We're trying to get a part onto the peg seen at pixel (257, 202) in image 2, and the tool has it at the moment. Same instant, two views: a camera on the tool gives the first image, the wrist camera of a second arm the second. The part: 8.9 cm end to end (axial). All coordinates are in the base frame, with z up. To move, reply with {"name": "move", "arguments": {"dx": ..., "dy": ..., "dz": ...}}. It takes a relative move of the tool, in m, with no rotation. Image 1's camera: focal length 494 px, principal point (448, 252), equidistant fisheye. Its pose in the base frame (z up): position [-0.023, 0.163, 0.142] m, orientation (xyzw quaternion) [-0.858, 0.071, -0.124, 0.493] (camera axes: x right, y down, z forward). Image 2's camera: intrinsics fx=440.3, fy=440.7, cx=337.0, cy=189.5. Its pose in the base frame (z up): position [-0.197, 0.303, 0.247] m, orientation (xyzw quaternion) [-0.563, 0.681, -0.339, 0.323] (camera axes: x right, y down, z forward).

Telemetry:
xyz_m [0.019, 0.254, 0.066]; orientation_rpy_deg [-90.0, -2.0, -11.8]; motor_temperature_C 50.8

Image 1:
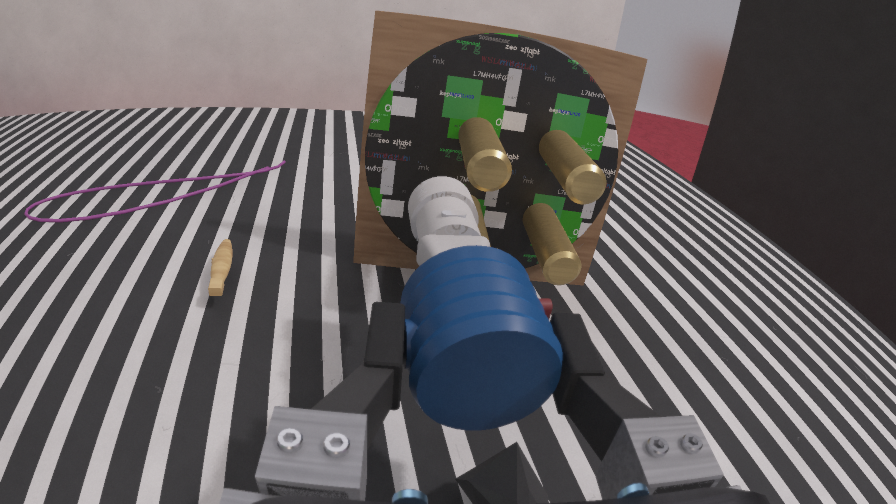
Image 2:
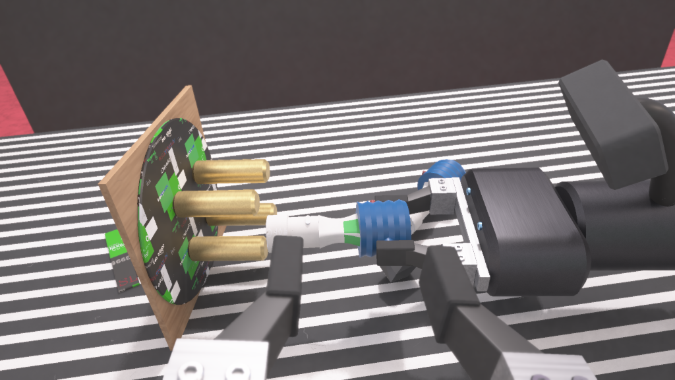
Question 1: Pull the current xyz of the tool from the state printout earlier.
[0.019, 0.254, 0.066]
